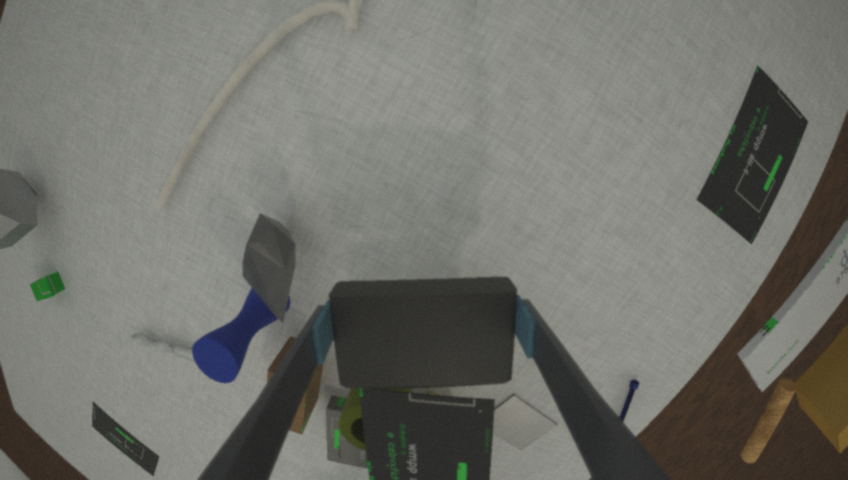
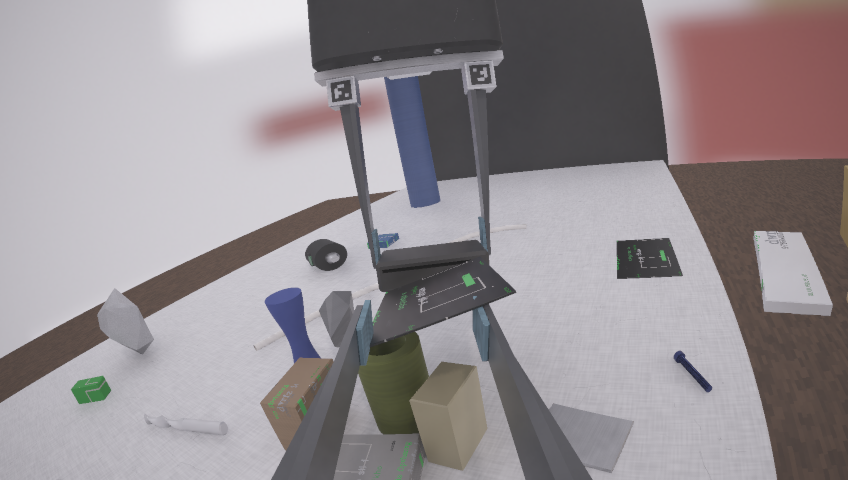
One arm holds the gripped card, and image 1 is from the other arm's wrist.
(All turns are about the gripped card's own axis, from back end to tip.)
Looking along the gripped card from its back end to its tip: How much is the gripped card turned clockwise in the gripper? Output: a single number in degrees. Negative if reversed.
-19.3

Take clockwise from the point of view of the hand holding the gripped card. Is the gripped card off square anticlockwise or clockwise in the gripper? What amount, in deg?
19.3 degrees anticlockwise
